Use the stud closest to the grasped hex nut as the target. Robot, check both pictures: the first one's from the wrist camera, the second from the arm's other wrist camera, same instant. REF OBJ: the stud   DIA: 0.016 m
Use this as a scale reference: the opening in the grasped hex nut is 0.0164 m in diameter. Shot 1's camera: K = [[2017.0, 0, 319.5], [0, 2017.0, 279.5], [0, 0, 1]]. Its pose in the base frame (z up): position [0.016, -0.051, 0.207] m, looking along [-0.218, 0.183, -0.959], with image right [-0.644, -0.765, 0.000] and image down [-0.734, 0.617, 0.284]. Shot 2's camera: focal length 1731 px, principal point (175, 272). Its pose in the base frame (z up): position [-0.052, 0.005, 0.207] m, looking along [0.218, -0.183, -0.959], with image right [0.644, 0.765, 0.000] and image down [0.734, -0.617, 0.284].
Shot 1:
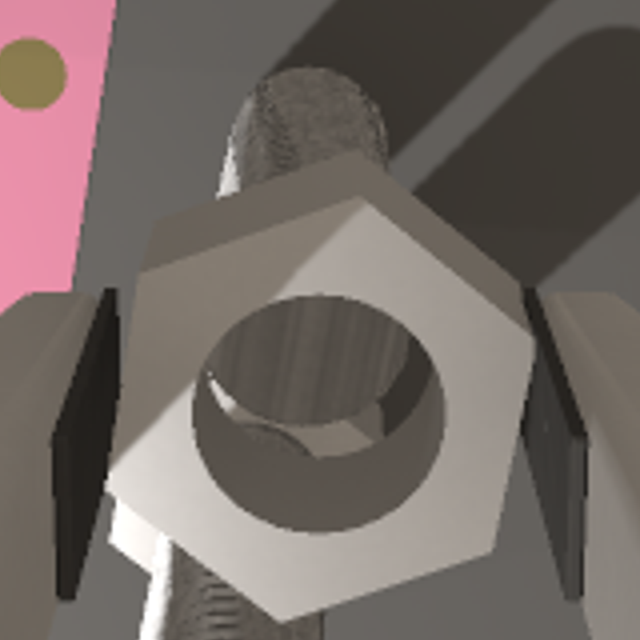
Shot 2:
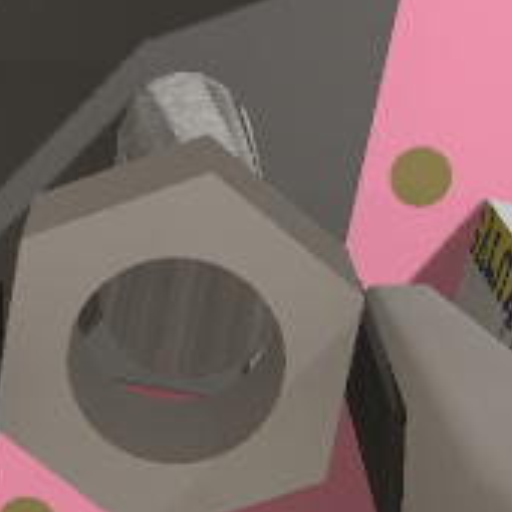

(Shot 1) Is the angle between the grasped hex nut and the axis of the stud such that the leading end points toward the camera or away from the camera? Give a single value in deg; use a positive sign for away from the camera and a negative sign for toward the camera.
0

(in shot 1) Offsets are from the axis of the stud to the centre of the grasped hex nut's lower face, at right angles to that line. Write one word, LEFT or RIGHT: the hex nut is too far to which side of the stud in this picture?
RIGHT

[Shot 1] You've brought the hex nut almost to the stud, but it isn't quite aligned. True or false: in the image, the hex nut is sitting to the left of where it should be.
False
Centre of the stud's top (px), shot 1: (303, 329)
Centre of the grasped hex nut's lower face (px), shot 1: (319, 349)
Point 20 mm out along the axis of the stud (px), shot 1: (301, 427)
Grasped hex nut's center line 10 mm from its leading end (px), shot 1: (318, 397)
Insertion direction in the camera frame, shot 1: [0.00, -0.28, 0.96]
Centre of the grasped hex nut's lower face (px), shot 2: (176, 307)
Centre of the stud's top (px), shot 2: (189, 294)
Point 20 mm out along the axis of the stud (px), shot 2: (191, 374)
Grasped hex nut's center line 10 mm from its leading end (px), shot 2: (176, 346)
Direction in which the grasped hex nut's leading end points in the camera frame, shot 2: [0.00, -0.28, 0.96]
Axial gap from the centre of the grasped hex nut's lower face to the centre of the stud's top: 4 mm
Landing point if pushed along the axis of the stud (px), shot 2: (176, 292)
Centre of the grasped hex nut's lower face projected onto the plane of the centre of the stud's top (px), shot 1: (319, 331)
